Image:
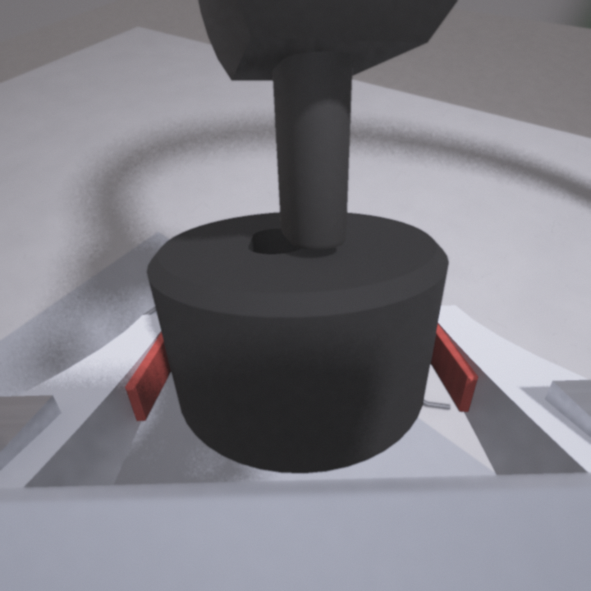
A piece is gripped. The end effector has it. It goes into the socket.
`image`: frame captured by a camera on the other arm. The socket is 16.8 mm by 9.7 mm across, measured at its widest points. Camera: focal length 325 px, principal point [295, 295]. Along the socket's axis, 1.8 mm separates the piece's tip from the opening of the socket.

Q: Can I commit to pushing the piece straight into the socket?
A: Not yet. Twist the piece 14 deg clockwise, as seen from its rear end. Shift the piece 6.1 mm to the left and 4.8 mm further from the camera. Then slide it straight in.

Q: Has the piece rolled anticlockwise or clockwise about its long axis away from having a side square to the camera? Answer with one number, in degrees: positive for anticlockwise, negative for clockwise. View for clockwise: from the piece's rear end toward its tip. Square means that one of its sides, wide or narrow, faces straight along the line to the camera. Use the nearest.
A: 17

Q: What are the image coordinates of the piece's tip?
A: [311, 235]

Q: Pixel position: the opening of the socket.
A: [276, 239]

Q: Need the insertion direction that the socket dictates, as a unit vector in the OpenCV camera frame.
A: [0.03, 0.90, 0.43]

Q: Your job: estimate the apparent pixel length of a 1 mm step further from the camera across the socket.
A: 1.5

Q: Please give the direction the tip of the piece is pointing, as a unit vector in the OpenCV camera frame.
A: [0.03, 0.90, 0.43]

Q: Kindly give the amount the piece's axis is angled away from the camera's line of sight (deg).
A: 75

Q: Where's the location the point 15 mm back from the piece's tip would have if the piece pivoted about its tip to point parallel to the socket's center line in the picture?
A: [310, 137]

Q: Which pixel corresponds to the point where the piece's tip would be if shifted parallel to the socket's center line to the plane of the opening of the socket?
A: [311, 246]

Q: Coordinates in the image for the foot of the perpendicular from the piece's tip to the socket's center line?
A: [276, 230]
